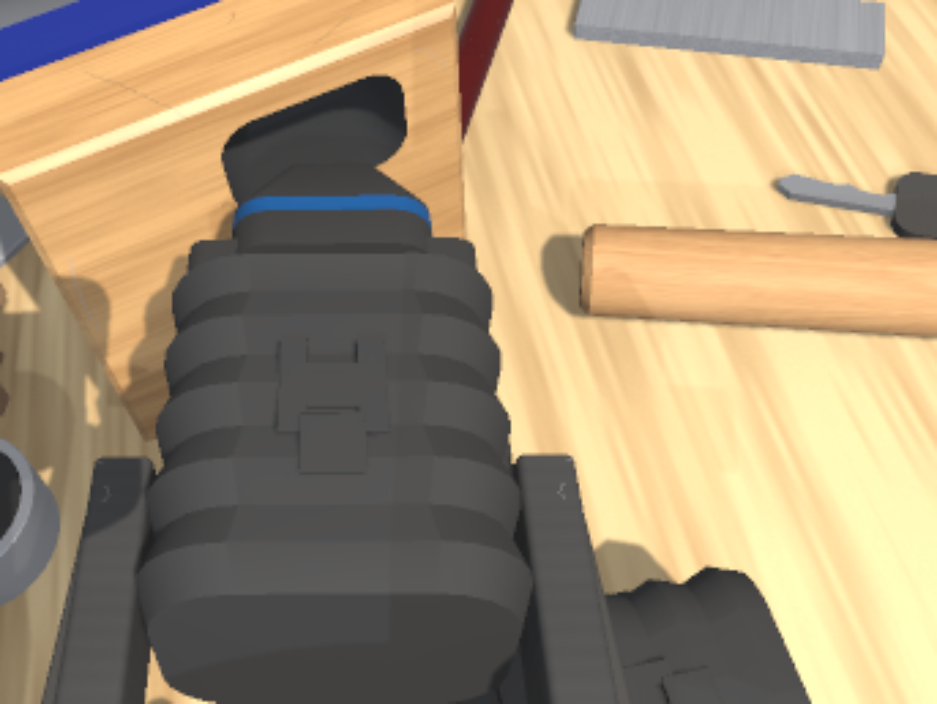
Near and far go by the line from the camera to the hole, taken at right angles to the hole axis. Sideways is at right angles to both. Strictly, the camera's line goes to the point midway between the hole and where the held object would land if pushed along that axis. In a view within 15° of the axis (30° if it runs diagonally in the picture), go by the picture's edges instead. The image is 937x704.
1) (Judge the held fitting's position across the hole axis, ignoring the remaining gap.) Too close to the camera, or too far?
Too far.

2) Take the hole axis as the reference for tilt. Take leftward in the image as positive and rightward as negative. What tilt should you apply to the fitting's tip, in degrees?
20°

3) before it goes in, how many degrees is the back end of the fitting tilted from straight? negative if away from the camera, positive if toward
+9°

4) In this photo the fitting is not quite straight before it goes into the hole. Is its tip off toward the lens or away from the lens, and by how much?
Away from the lens, 9°

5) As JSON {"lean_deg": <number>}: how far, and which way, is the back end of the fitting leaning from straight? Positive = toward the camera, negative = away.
{"lean_deg": 9}

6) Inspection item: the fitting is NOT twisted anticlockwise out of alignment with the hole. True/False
True
